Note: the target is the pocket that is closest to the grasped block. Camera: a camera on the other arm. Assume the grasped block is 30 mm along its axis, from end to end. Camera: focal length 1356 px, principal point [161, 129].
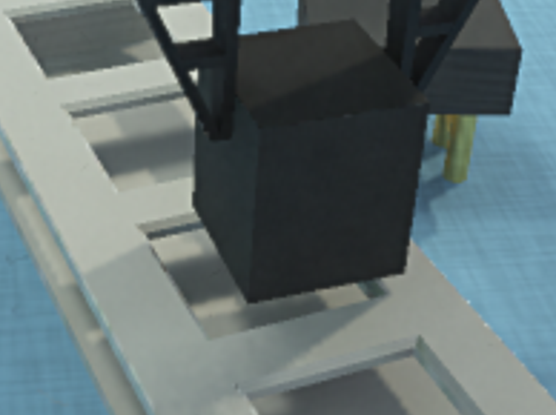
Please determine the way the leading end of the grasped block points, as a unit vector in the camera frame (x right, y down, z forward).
[-0.02, 0.84, 0.54]
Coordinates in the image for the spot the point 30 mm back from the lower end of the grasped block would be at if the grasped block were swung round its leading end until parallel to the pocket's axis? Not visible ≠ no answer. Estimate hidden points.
[310, 72]
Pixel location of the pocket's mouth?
[256, 258]
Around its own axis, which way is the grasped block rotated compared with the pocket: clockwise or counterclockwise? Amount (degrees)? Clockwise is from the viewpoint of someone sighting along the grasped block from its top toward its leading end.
clockwise, 4°
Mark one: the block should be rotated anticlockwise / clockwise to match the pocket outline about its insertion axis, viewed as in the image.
anticlockwise
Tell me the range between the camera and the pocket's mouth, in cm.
21.1 cm
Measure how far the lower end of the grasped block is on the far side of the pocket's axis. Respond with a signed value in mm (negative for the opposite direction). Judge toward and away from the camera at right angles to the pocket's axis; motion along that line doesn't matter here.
3
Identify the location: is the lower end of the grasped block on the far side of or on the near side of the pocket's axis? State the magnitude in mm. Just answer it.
far side, 3 mm
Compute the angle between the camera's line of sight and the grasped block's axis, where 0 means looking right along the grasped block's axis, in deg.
53°
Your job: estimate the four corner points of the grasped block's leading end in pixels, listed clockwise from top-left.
[192, 206], [336, 181], [404, 274], [247, 305]
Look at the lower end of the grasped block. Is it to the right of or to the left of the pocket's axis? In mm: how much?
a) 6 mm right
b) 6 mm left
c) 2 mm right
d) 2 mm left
a
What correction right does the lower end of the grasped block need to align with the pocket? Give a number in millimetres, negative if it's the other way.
-6
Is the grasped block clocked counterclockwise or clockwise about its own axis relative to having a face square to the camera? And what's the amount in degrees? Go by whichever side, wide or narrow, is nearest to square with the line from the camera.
counterclockwise, 25°
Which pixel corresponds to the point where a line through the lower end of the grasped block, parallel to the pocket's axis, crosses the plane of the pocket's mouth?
[294, 251]
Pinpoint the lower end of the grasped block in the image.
[295, 239]
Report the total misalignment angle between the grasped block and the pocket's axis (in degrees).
0°
